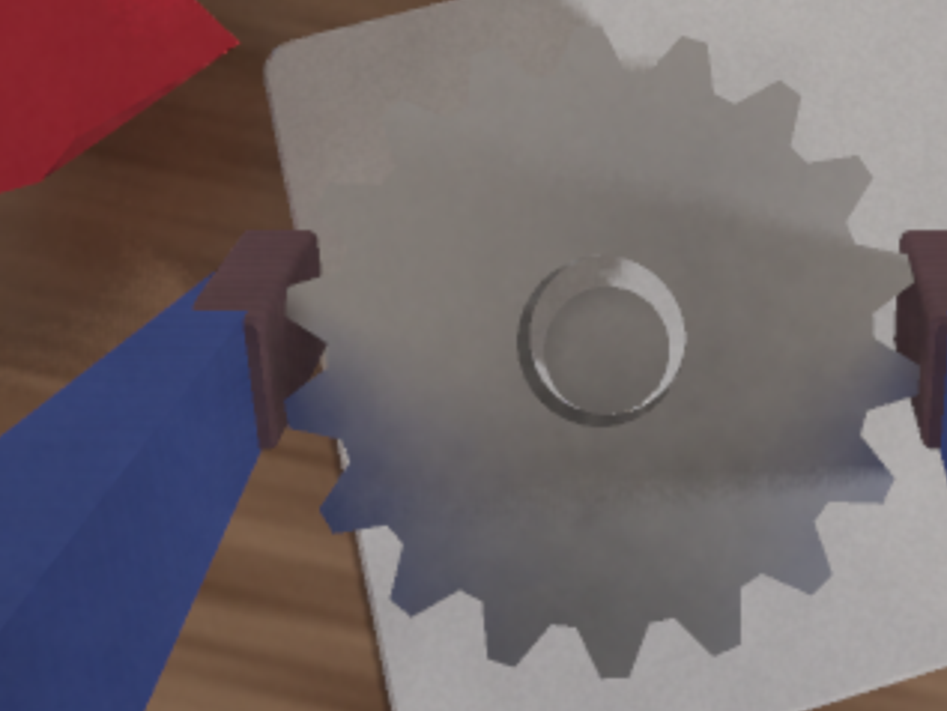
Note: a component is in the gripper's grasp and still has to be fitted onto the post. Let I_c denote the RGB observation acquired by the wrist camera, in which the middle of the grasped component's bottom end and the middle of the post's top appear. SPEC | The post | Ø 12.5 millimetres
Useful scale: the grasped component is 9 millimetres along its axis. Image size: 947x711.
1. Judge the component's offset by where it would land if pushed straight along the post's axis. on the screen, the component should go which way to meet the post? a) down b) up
a
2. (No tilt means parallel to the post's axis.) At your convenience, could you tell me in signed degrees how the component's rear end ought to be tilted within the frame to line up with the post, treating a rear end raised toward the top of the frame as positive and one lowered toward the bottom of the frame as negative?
+6°
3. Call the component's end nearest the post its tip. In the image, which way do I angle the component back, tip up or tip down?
Tip down
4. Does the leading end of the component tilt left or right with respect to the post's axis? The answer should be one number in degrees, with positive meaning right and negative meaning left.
2
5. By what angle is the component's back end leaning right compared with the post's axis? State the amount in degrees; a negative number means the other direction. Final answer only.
-2
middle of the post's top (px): [606, 349]
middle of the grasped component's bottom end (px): [607, 334]
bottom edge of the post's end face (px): [605, 415]
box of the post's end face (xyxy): [544, 286, 669, 414]
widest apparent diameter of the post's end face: 129 px
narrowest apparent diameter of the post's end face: 125 px
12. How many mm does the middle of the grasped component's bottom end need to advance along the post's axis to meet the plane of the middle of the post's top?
Unclear from nearly end-on: probably 0 to 11 mm. A side view would help.
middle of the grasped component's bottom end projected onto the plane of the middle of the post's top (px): [609, 337]
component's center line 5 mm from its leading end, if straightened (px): [605, 331]
